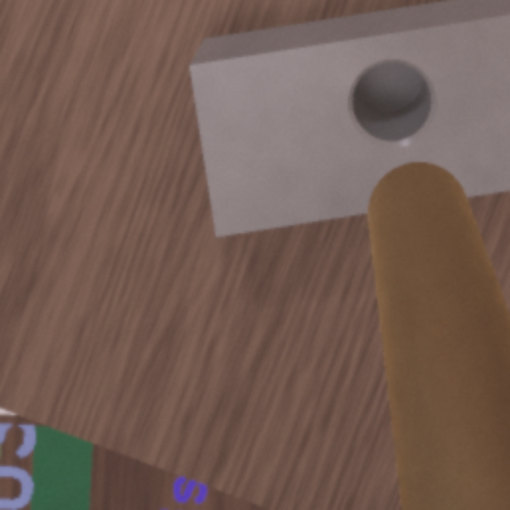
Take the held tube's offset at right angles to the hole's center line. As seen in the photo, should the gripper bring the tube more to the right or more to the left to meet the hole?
It should bring it more to the left.

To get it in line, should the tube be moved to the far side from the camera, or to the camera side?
To the far side from the camera, 5 mm.

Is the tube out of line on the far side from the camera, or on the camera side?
On the camera side, 5 mm.
